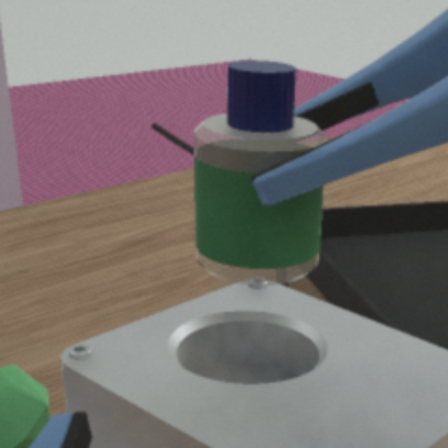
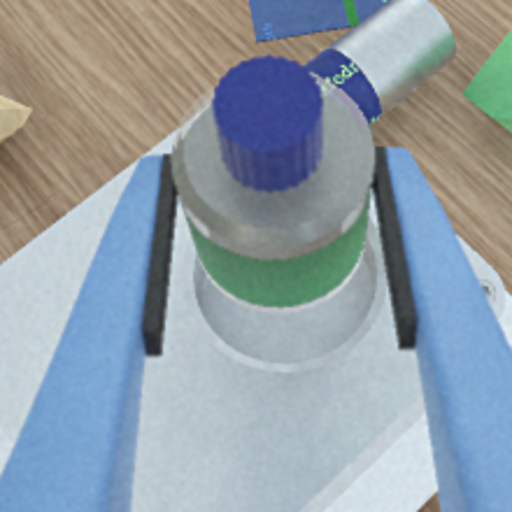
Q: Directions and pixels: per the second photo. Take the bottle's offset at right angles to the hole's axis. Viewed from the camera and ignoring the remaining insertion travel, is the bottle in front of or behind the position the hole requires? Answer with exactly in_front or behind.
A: in_front
